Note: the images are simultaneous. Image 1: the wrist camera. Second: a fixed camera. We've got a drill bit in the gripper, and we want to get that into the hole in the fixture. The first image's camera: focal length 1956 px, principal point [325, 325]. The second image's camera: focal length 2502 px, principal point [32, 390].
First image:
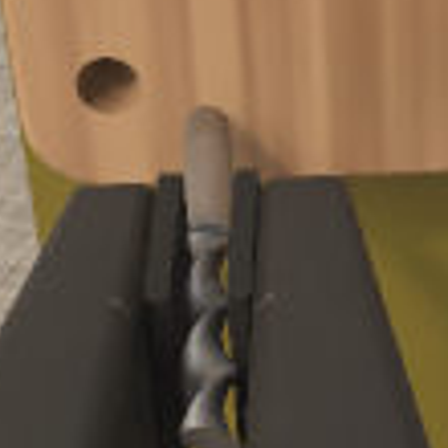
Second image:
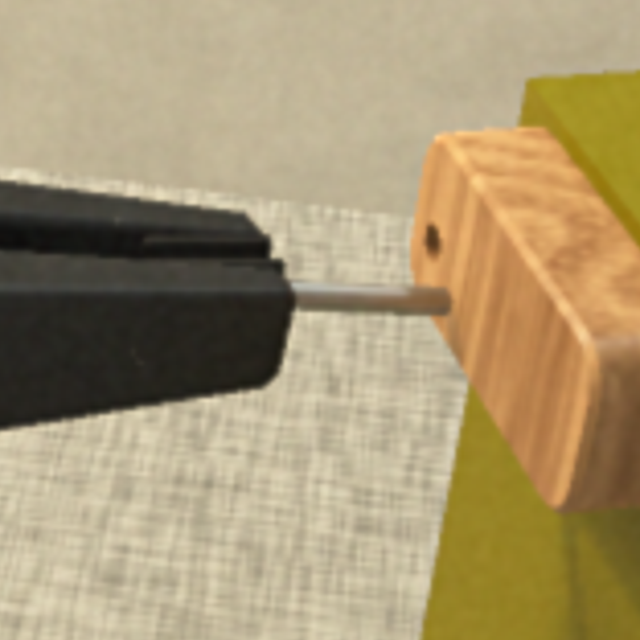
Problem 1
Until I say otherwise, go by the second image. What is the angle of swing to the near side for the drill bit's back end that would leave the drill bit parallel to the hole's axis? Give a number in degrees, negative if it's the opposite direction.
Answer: -8.4
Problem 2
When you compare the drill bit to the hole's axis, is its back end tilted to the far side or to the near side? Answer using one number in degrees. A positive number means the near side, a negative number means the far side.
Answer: +8.4
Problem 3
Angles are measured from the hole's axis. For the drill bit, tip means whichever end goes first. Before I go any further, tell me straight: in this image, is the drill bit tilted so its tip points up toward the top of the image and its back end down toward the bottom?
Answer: No
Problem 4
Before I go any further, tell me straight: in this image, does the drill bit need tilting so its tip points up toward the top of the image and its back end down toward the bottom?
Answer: Yes
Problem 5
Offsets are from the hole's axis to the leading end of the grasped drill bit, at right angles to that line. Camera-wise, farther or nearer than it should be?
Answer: Nearer
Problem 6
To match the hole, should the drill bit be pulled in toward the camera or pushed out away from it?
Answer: Pushed out
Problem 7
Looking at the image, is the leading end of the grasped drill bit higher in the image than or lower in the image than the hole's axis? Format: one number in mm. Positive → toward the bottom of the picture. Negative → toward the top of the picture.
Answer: +8.0
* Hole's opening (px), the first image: [108, 85]
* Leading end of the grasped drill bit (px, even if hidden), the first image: [207, 125]
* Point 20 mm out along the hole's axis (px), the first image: [88, 217]
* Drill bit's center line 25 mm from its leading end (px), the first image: [208, 246]
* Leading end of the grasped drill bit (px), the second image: [446, 302]
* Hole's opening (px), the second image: [432, 243]
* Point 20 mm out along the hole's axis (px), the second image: [291, 254]
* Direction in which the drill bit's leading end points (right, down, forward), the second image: [0.94, 0.03, 0.35]
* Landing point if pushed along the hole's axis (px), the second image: [449, 301]
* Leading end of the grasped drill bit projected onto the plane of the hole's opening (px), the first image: [207, 123]
